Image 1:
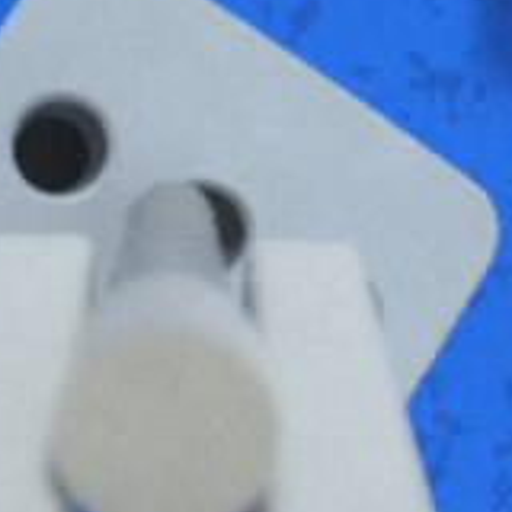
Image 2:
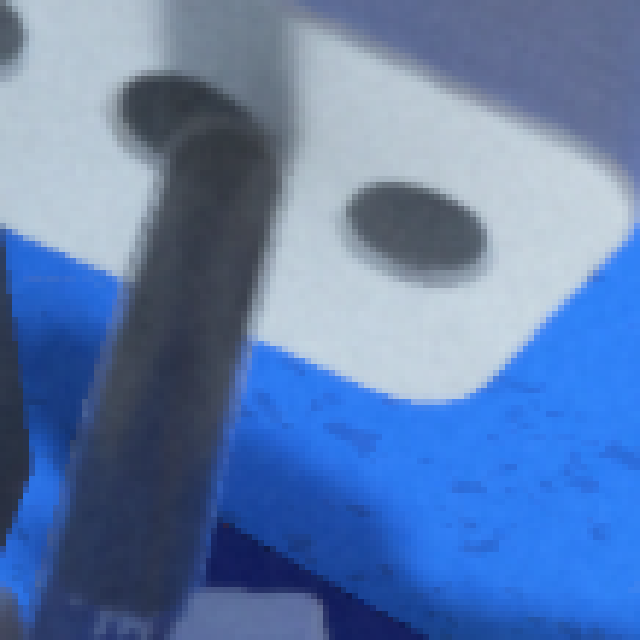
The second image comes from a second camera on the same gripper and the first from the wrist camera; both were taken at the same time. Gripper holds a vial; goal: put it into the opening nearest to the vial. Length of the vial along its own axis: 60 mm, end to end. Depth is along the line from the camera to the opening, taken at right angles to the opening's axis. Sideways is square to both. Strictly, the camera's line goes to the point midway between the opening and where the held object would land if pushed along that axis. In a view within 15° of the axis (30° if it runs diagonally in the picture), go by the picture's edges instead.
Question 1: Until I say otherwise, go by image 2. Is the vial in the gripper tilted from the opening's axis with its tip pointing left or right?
Left
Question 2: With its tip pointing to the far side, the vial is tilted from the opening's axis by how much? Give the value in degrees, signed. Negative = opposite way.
11
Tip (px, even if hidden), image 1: (171, 222)
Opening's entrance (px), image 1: (201, 234)
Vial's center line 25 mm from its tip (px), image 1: (169, 274)
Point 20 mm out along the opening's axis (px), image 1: (243, 246)
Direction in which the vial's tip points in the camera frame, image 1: [0.00, -0.27, 0.96]
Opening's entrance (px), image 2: (184, 131)
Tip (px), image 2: (230, 159)
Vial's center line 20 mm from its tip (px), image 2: (167, 390)
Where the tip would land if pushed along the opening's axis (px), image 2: (234, 148)
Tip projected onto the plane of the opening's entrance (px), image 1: (169, 222)
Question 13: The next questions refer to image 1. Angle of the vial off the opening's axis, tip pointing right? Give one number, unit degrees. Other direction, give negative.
9
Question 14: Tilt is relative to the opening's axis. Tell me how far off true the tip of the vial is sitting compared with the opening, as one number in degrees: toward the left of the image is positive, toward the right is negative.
-9°
